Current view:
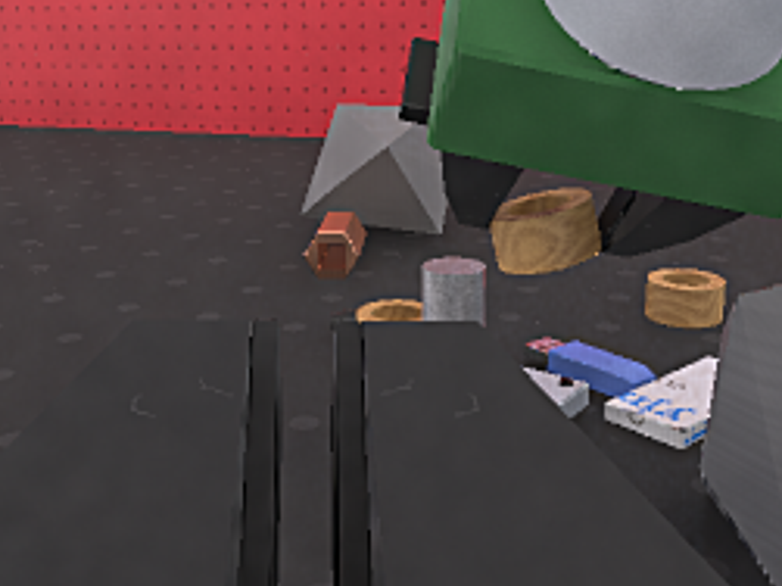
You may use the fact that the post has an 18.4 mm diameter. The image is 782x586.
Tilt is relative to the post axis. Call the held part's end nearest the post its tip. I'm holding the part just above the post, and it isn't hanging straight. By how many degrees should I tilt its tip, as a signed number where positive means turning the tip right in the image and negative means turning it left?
-14°
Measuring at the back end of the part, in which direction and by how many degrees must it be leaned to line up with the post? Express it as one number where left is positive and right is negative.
-14°
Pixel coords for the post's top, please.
(454, 266)
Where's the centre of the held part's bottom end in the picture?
(549, 256)
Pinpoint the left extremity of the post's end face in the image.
(422, 265)
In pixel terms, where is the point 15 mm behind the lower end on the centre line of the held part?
(539, 206)
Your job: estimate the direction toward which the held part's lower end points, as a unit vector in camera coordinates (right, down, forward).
[0.25, 0.93, 0.26]
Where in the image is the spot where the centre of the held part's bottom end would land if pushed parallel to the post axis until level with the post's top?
(549, 268)
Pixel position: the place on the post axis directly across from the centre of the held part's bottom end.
(454, 254)
